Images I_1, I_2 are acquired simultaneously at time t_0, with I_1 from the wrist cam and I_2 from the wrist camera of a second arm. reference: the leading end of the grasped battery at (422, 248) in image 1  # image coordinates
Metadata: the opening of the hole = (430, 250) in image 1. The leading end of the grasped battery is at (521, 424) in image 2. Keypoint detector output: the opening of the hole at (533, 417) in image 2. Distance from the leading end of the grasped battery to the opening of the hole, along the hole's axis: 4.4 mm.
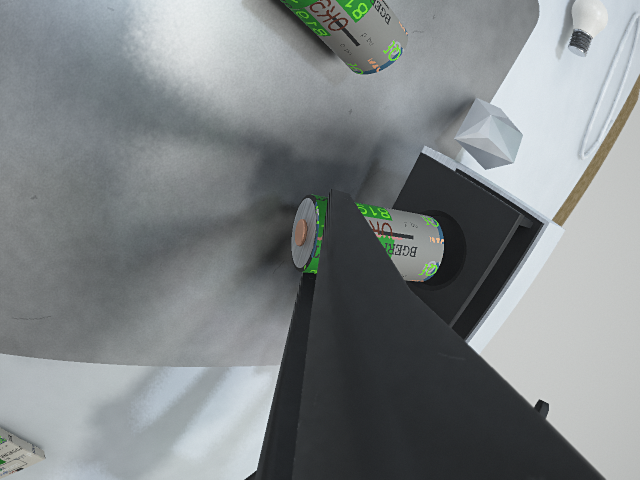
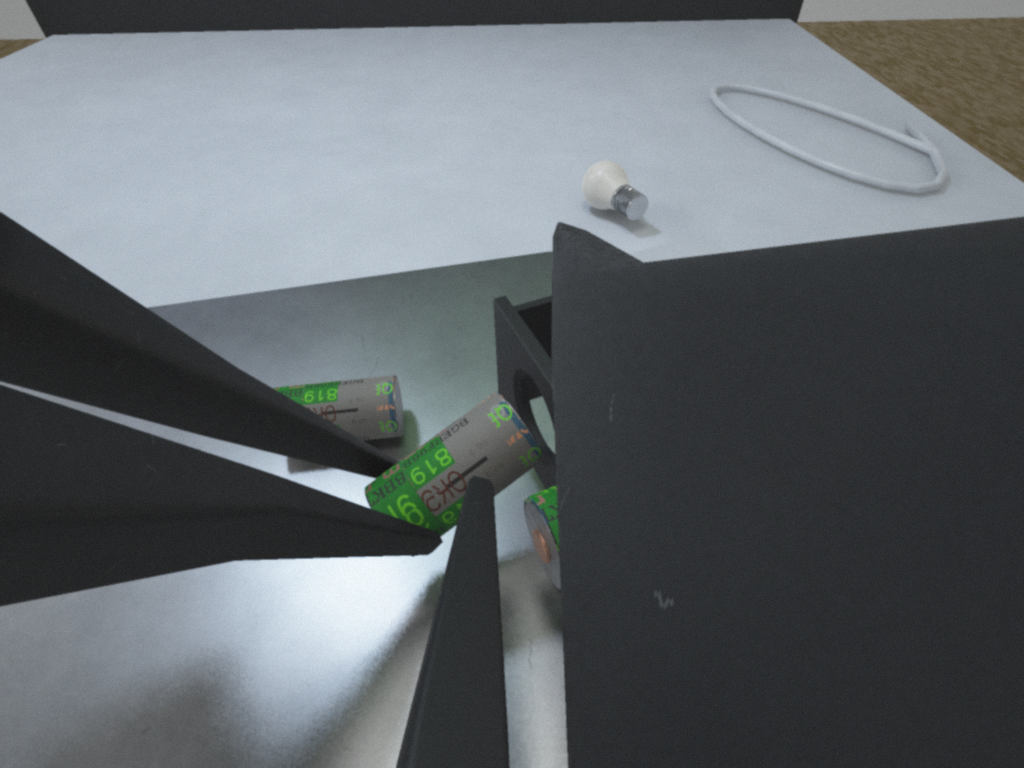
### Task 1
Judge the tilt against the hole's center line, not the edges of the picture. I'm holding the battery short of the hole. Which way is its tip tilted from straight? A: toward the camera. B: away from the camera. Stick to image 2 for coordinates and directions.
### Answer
A
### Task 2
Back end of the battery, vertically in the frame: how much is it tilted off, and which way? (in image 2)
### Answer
17°, down
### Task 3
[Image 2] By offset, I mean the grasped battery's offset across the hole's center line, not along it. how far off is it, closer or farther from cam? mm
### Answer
farther, 1 mm
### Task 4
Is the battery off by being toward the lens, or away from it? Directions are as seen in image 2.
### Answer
Away from the lens, 1 mm.
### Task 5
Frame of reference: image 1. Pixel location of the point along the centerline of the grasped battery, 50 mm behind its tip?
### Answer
(302, 232)
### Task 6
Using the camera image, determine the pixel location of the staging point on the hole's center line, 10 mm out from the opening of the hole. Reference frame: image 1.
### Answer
(416, 249)
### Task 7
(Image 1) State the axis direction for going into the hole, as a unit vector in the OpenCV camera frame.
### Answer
[0.74, 0.05, 0.67]
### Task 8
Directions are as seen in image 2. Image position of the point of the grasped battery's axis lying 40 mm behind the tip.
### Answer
(416, 501)
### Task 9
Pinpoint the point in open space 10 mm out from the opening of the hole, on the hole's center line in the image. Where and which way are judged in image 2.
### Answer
(504, 428)
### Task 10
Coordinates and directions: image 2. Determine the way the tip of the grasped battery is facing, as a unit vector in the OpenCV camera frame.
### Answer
[0.80, -0.59, 0.10]
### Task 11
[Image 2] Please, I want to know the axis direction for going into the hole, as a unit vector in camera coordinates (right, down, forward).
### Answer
[0.92, -0.30, 0.26]
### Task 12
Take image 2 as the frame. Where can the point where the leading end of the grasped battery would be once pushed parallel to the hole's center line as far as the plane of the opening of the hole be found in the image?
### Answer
(533, 419)
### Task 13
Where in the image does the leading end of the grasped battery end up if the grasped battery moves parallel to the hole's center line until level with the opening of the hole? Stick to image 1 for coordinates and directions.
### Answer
(428, 248)
